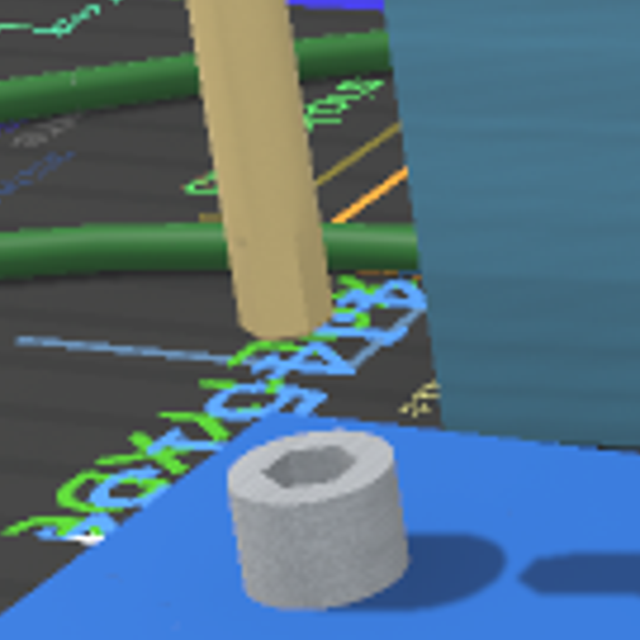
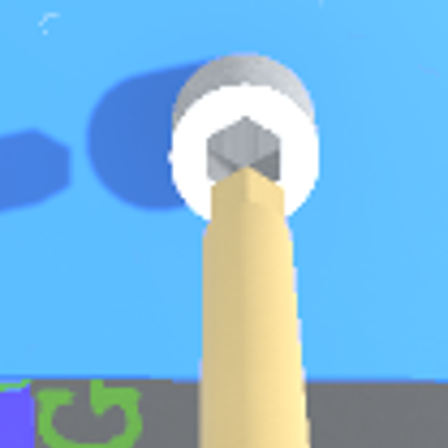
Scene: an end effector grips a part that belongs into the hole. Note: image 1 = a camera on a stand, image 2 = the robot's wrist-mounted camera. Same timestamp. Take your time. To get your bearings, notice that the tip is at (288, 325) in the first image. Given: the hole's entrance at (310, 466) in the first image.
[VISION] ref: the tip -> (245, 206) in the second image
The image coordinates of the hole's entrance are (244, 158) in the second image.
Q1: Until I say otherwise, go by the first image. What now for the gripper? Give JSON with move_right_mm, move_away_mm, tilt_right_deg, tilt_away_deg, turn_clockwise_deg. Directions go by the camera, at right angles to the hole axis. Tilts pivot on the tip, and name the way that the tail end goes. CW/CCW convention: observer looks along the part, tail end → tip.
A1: {"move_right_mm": 0.0, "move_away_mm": 0.1, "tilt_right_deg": 0, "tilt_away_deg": 0, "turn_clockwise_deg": 0}
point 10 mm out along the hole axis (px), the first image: (295, 367)
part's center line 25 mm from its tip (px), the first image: (247, 63)
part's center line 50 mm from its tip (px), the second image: (254, 435)
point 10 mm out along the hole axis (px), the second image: (246, 192)
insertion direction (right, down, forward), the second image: [-0.02, -0.52, 0.85]
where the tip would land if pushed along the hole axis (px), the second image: (244, 157)
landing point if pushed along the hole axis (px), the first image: (310, 467)
